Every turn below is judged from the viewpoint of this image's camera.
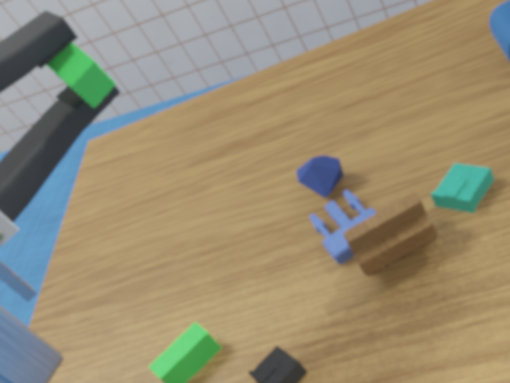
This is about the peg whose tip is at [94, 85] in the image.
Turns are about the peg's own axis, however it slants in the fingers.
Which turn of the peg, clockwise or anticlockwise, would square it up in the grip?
Clockwise
